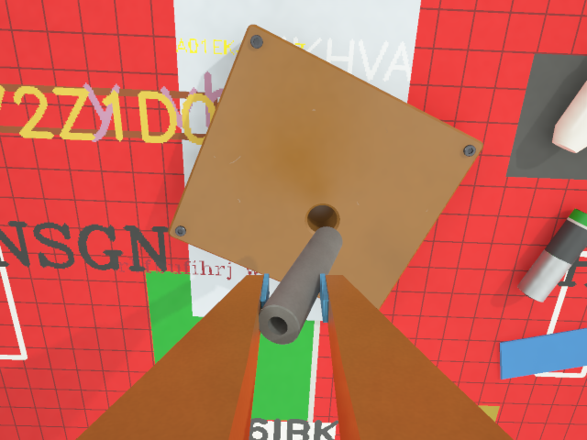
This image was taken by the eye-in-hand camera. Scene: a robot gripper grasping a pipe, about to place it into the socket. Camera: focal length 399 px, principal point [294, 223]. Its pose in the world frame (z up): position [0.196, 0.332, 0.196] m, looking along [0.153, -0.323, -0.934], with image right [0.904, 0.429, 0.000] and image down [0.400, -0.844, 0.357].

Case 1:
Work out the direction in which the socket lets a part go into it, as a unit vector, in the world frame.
[0.00, 0.00, -1.00]
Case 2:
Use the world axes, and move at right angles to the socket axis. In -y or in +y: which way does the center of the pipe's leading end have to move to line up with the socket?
-y
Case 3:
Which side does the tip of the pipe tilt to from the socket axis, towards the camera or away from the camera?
Away
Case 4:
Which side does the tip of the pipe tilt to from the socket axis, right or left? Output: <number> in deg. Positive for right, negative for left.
16
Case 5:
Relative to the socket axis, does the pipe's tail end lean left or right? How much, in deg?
Left, 16°
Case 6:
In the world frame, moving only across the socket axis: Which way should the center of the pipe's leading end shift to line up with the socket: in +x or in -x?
+x
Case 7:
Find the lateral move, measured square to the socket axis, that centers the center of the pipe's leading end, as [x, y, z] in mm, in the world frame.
[1.5, -2.9, 0.0]
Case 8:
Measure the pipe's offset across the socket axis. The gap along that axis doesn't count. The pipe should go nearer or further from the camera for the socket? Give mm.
Further, 3.2 mm.
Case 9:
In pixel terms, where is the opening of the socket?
[322, 220]
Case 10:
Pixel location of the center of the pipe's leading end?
[327, 240]
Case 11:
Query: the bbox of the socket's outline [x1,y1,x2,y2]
[307, 205, 337, 234]
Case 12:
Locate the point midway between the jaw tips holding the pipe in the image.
[294, 283]
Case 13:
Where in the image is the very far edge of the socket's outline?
[325, 234]
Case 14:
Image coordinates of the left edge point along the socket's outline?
[307, 223]
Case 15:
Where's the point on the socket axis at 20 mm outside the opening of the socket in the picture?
[325, 237]
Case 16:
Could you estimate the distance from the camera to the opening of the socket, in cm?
18.5 cm
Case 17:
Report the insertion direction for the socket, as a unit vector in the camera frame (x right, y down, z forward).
[0.00, -0.36, 0.93]
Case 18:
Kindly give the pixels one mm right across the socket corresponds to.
2.2
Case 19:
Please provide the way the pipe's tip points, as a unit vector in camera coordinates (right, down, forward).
[0.29, -0.33, 0.90]
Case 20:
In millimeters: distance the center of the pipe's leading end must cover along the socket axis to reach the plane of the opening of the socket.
31.2 mm
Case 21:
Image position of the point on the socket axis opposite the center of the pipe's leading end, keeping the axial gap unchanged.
[327, 248]
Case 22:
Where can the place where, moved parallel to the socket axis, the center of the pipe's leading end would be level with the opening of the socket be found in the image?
[322, 213]
